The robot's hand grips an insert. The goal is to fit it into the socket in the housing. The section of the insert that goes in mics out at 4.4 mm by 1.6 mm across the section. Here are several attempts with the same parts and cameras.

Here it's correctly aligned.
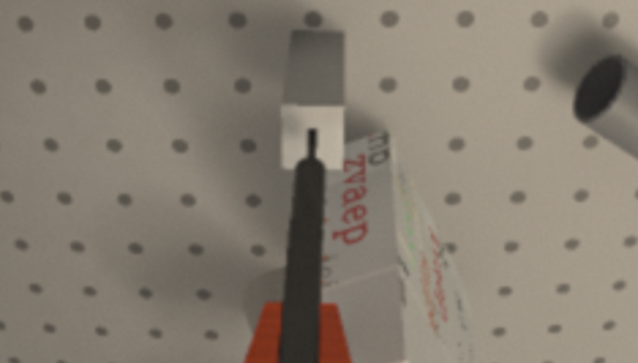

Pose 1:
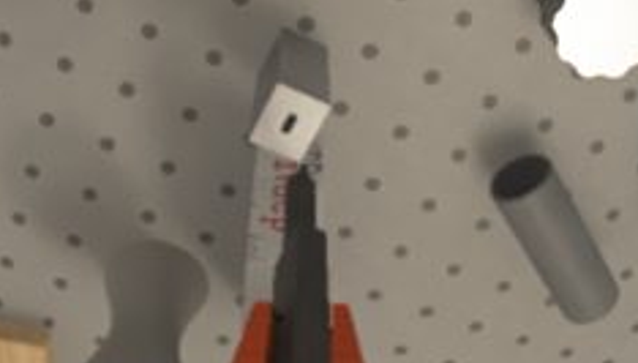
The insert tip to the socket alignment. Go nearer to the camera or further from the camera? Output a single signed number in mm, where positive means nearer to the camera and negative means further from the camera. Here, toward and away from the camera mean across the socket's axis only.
+2.1
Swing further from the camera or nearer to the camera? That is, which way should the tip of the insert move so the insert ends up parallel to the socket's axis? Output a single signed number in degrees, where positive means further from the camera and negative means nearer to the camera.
-0.7
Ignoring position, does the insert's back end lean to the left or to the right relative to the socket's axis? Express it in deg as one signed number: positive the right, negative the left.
-0.1
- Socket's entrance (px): [289, 123]
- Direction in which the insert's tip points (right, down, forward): [-0.10, -0.42, 0.90]
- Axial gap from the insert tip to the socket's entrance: 16.0 mm

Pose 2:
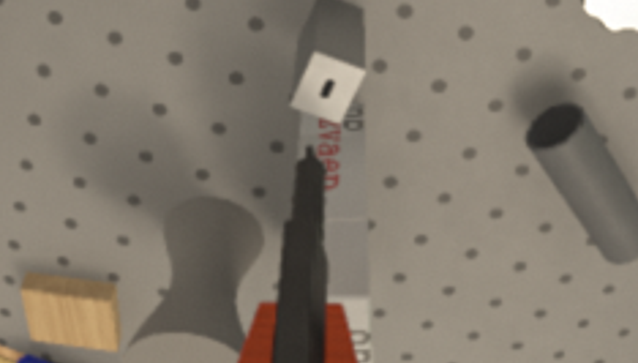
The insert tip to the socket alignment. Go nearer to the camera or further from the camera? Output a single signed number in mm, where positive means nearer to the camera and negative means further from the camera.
-2.3
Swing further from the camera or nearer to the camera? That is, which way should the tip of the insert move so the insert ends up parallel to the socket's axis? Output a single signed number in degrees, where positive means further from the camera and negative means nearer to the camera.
0.0
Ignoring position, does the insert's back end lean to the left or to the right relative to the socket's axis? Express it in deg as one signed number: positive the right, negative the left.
0.0
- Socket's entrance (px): [327, 88]
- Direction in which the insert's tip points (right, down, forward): [-0.06, -0.51, 0.86]
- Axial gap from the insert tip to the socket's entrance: 28.0 mm

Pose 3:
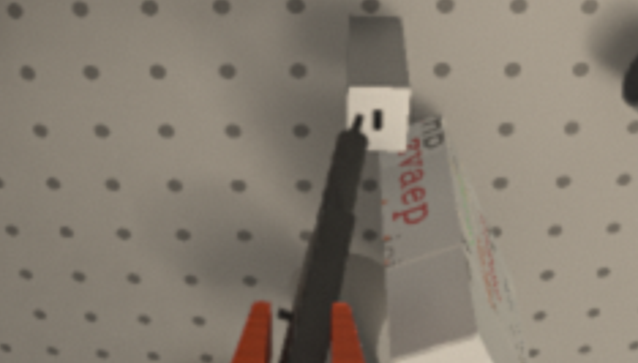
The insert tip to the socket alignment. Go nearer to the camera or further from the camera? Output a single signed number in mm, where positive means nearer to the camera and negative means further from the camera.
-7.0
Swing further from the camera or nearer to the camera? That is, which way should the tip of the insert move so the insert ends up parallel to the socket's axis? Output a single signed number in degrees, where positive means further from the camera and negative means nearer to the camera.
+11.0
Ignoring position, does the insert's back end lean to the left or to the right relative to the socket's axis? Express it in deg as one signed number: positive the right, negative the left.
-10.3
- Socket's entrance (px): [377, 119]
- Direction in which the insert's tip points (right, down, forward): [0.12, -0.66, 0.74]
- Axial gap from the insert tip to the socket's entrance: 10.9 mm

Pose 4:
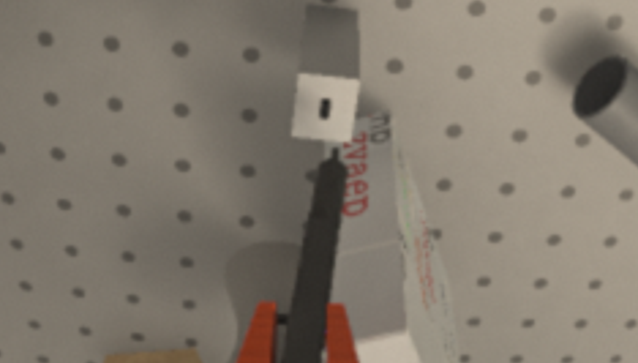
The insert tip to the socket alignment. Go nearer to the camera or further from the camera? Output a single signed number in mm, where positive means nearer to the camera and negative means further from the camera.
+3.6
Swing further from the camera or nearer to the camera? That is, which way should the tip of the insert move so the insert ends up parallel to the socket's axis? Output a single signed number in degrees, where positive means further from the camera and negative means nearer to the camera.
-0.3
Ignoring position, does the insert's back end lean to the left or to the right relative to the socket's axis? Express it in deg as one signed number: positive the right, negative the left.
-4.7
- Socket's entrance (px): [325, 108]
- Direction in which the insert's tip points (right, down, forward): [0.02, -0.50, 0.87]
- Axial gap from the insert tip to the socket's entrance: 10.8 mm

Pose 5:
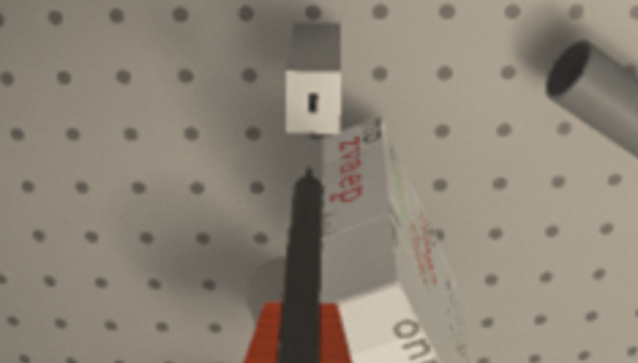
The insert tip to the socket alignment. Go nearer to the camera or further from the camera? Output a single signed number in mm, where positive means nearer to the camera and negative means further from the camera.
+2.6
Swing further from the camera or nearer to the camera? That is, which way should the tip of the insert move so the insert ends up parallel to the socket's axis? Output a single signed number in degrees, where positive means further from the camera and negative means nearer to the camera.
0.0
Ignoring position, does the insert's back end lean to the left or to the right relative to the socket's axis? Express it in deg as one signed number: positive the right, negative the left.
0.0
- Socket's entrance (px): [313, 103]
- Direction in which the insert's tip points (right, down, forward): [-0.07, -0.40, 0.91]
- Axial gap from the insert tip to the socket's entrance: 27.5 mm
